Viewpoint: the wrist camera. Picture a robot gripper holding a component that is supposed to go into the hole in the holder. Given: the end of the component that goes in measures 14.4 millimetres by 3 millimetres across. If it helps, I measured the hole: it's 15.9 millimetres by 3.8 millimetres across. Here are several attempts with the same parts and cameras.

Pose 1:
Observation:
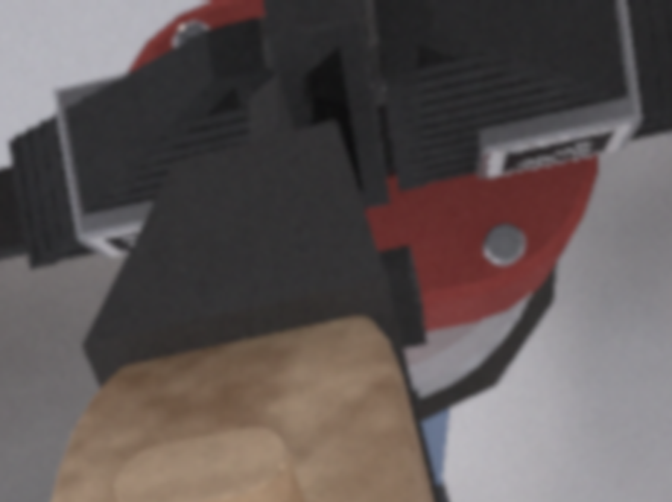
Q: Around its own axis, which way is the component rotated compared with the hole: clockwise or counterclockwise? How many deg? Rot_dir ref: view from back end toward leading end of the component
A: 4 deg counterclockwise
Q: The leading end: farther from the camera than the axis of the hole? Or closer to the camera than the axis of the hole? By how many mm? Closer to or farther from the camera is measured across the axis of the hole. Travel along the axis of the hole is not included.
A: 0.2 mm farther
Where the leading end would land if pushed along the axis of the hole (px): (280, 137)

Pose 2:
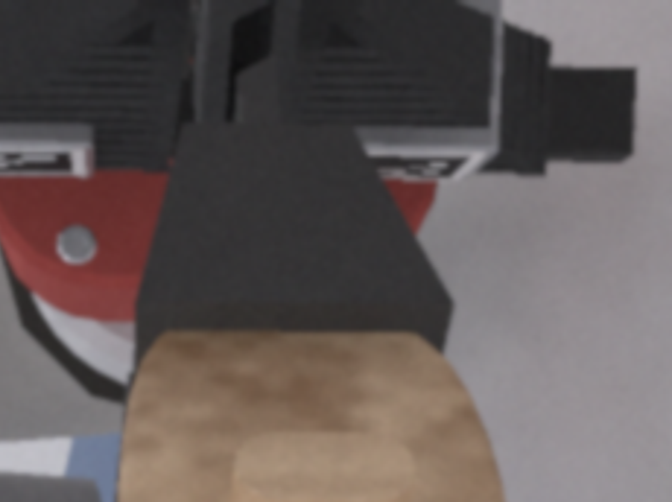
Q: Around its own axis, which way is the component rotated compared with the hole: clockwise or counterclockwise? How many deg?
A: 0 deg
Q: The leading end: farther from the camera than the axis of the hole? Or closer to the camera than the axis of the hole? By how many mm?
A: 0.3 mm farther
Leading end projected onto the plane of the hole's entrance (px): (247, 80)

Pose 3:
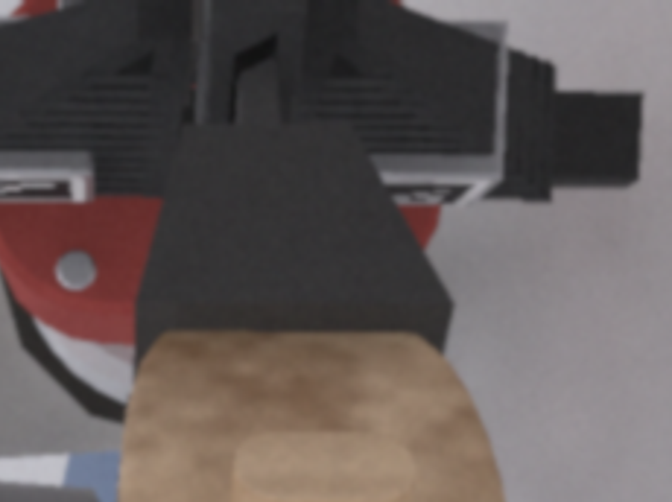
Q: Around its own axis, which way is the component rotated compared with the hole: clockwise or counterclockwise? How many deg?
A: 0 deg
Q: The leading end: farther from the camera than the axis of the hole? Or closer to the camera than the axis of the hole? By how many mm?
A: 0.0 mm
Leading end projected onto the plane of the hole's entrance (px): (250, 111)

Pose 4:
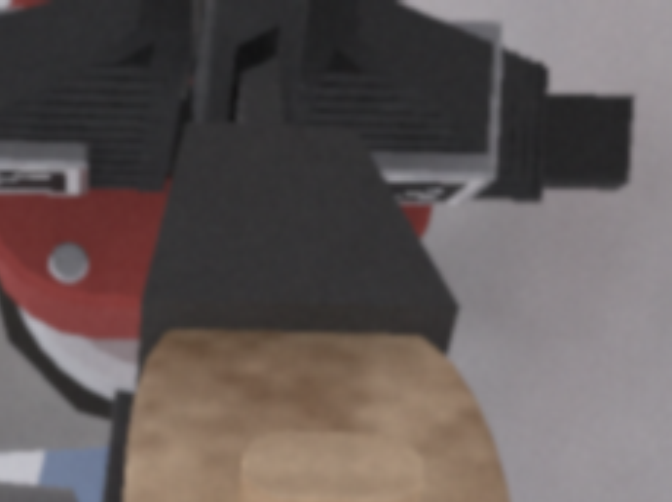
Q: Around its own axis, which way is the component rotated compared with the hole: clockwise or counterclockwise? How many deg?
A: 0 deg
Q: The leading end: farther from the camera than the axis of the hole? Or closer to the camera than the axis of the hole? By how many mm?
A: 0.1 mm farther
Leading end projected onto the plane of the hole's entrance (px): (250, 103)

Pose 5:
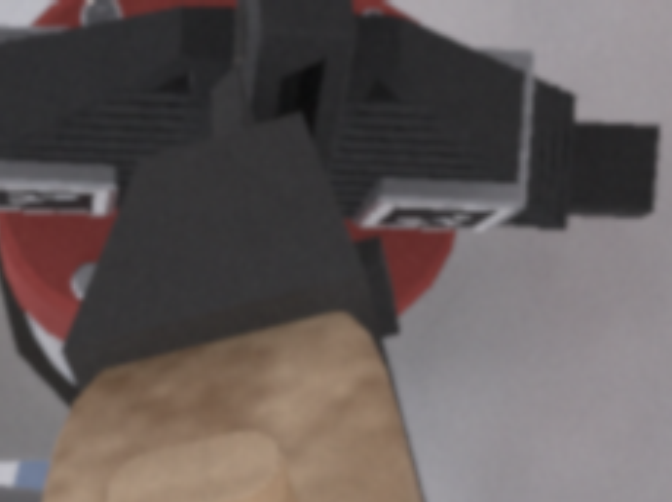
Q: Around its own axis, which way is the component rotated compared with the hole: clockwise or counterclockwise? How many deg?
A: 21 deg counterclockwise
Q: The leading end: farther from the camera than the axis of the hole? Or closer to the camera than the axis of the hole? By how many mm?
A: 1.0 mm closer
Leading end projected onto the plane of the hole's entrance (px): (242, 131)

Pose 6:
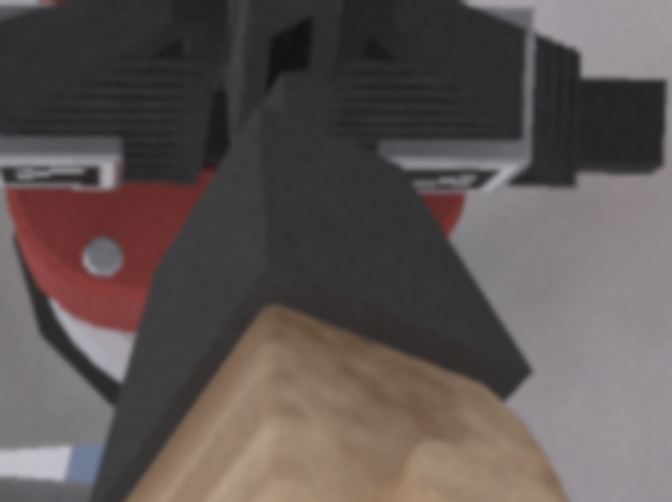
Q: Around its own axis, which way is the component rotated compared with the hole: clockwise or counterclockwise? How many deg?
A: 25 deg clockwise
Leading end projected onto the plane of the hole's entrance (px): (263, 95)

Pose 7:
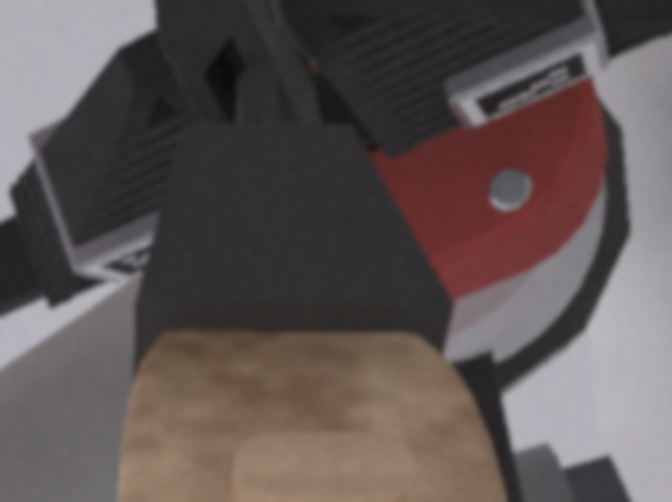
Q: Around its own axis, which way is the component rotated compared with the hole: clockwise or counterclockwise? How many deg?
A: 28 deg clockwise
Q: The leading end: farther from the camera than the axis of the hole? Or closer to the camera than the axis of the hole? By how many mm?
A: 0.2 mm closer
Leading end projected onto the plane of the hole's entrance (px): (249, 112)

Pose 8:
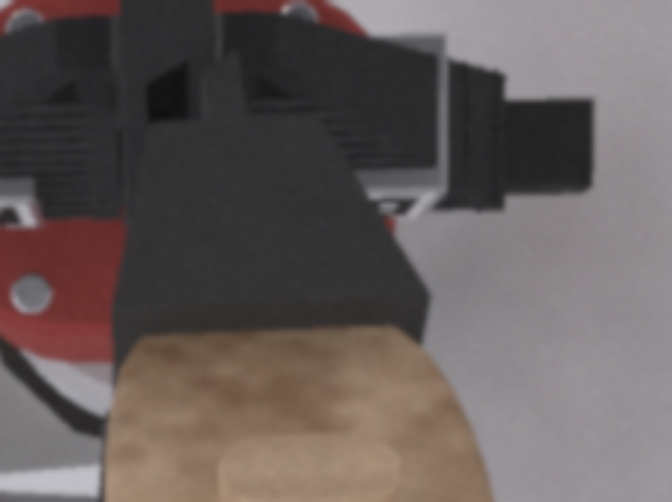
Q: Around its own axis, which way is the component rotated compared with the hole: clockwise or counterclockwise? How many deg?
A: 1 deg clockwise
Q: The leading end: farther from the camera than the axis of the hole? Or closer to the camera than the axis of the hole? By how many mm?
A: 2.0 mm closer
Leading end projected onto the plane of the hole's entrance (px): (216, 115)
